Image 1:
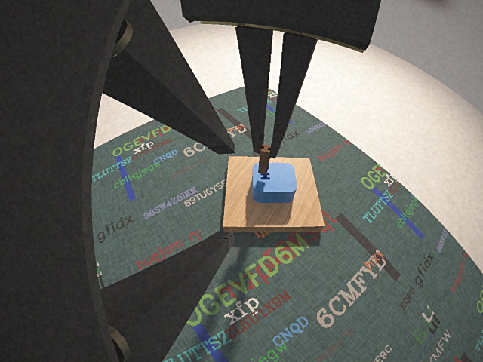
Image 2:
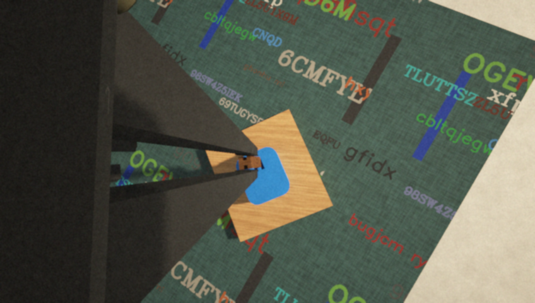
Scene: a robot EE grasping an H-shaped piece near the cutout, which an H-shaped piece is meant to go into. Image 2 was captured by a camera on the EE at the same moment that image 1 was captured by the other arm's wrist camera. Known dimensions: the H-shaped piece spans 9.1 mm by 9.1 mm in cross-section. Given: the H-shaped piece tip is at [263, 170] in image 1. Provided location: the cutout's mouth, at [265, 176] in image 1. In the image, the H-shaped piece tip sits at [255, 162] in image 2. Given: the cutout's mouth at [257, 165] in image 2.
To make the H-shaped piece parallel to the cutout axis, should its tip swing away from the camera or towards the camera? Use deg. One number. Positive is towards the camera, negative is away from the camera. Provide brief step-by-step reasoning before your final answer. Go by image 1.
If it were straight, the H-shaped piece would be seen about 42° from end-on
It's seen about 38° from end-on
Its rear end leans 42 - 38 = 4° towards the camera, so its tip points away from the camera
Final answer: +4
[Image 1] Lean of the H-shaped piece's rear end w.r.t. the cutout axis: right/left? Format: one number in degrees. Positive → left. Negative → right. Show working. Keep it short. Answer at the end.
Tip at [263, 170]
30 mm back along its center line: [265, 150]
If it were straight, that would be at [265, 148]
The difference has a component of 0.3 px right
At about 1.08 px/mm, that's 0.3 / 1.08 = 0.3 mm
Its rear end leans asin(0.3 / 30) = 1° that way, so its tip points left
Final answer: -1
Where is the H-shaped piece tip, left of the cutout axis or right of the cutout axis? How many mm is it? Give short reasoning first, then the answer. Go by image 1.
Tip at [263, 170], cutout at [265, 176]
Gap along the axis ≈ 8.6 mm
Pushed straight in, it lands at [262, 175]
Its miss has a component of 2.4 px left
Scale that way ≈ 0.94 px/mm
Offset = 2.4 / 0.94 = 2.6 mm
Final answer: 2.6 mm left
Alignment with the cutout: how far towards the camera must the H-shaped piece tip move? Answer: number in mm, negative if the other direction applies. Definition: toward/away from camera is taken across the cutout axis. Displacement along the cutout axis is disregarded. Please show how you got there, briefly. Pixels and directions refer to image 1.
Tip at [263, 170], cutout at [265, 176]
Gap along the axis ≈ 8.6 mm
Pushed straight in, it lands at [262, 175]
Its miss has a component of 0.2 px away from the camera
Scale that way ≈ 0.72 px/mm
Offset = 0.2 / 0.72 = 0.3 mm
Final answer: +0.3
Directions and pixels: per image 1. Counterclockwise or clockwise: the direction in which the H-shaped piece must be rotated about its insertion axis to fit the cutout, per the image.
counterclockwise
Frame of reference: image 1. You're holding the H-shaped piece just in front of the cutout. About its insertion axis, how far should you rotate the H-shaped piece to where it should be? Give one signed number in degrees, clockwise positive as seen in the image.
-16°
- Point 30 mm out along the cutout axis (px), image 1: [267, 156]
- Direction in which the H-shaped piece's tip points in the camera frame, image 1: [0.01, 0.58, 0.82]
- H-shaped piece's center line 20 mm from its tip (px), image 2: [249, 162]
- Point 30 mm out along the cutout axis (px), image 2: [251, 165]
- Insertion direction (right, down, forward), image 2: [0.13, 0.08, 0.99]
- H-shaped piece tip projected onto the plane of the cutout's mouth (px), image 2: [257, 162]
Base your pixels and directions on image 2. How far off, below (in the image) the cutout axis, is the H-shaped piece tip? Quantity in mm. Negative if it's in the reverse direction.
-2.6
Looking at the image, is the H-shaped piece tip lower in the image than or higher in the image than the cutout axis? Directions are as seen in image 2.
Higher
